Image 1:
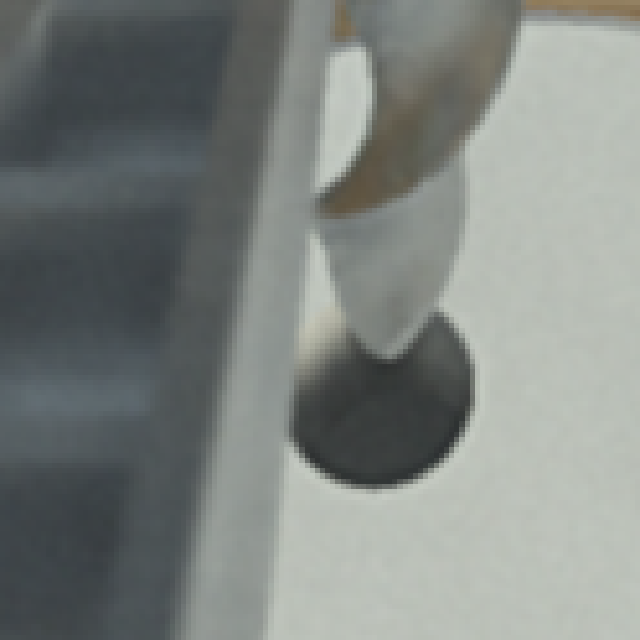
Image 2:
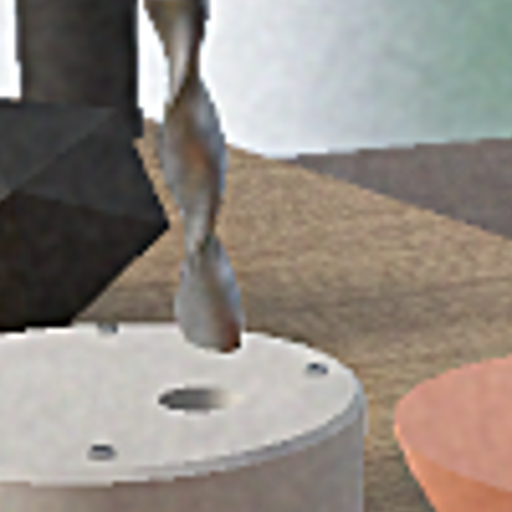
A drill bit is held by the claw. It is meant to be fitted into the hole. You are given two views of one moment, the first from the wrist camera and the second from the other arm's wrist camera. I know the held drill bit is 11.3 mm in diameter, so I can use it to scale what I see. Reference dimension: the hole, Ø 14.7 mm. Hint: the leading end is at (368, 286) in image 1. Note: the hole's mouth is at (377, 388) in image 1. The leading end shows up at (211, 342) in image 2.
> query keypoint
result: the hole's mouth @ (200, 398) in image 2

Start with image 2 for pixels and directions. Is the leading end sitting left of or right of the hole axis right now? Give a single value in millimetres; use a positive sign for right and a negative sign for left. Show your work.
Leading end at (211, 342), hole at (200, 398)
Gap along the axis ≈ 10.9 mm
Pushed straight in, it lands at (213, 404)
Its miss has a component of 12.6 px right
Scale that way ≈ 5.87 px/mm
Offset = 12.6 / 5.87 = 2.1 mm
Answer: 2.1
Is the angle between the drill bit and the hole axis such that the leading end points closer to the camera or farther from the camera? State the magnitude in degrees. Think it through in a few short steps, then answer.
If it were straight, the drill bit would be seen about 75° from end-on
It's seen about 62° from end-on
Its top leans 75 - 62 = 13° closer to the camera, so its leading end points farther from the camera
Answer: Farther, 13 degrees
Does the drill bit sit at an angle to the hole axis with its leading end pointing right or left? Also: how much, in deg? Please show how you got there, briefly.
Leading end at (211, 342)
50 mm back along its center line: (181, 61)
If it were straight, that would be at (204, 45)
The difference has a component of 23.2 px left
At about 6.3 px/mm, that's 23.2 / 6.3 = 3.7 mm
Its top leans asin(3.7 / 50) = 4° that way, so its leading end points right
Answer: Right, 4 degrees
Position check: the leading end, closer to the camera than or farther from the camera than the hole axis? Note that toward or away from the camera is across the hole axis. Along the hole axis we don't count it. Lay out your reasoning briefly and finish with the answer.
Image 2: leading end at (211, 342), hole at (200, 398)
Image 1: leading end at (368, 286), hole at (377, 388)
Let g be the gap along the axis, d the offset away from image 2's camera, and s the offset to the right in image 2
s ≈ 2.1 mm
In image 2 it looks 9.4 mm out along the axis: 0.96 g + 0.29 d = 9.4
In image 1 it looks 6.9 mm out along the axis: 0.27 g - 0.66 d + 0.7 s = 6.9
Solving: g = 10.9 mm, d = -3.8 mm
Answer: Closer
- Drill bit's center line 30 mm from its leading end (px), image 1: (417, 77)
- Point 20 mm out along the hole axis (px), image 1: (356, 309)
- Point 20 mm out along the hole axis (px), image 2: (197, 285)
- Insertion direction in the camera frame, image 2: [0.02, 0.94, 0.34]
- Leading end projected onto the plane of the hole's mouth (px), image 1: (379, 330)
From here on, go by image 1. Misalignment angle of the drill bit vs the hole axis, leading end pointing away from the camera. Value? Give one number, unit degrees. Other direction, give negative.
-6
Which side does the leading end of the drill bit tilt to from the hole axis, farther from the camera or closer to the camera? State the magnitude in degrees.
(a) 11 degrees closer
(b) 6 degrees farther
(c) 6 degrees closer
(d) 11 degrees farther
c
